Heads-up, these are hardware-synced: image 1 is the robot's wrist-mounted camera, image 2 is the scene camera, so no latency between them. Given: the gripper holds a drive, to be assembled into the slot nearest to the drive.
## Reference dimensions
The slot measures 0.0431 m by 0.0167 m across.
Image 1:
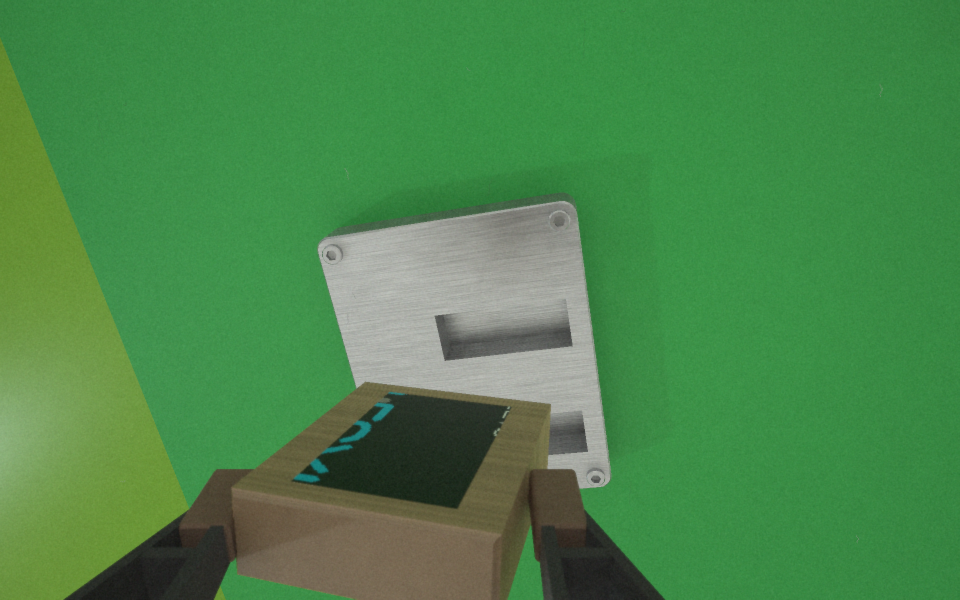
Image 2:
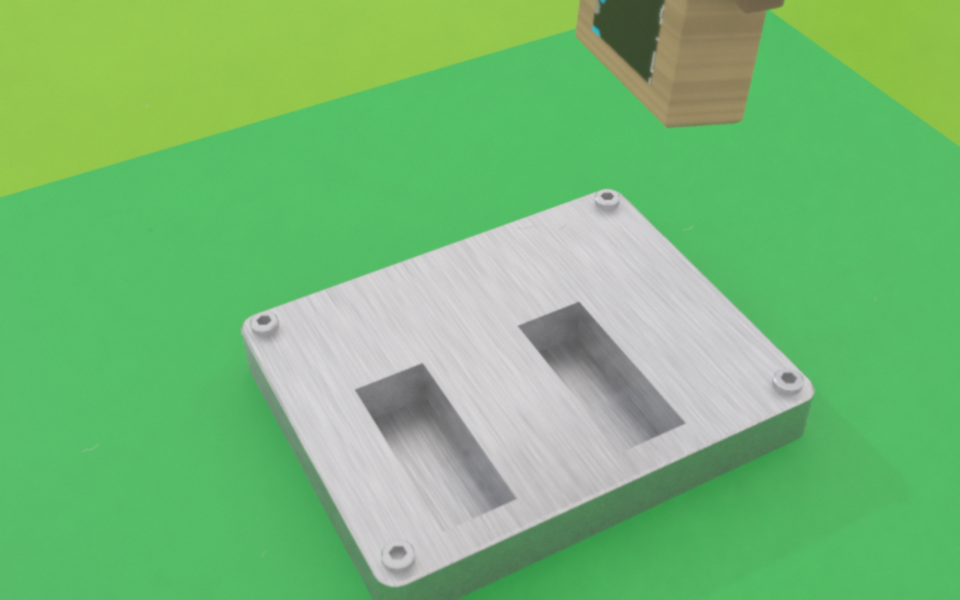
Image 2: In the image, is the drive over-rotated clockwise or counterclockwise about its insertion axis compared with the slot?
clockwise
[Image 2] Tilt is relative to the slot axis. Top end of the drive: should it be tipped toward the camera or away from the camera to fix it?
toward
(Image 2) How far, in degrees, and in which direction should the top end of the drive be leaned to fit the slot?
5° to the left
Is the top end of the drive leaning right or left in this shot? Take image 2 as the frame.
Right.
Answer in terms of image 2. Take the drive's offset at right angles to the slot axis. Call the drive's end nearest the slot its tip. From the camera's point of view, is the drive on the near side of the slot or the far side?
The far side.
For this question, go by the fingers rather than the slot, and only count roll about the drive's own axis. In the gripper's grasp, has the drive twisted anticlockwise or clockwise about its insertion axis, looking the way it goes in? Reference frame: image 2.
Clockwise
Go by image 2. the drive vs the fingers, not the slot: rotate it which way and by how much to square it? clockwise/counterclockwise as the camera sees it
counterclockwise, 2°
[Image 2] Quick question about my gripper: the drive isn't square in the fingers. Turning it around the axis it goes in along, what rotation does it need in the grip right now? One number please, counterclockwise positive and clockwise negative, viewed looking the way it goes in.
2°
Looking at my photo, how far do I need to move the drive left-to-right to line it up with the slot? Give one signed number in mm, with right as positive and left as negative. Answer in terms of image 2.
-6.4 mm
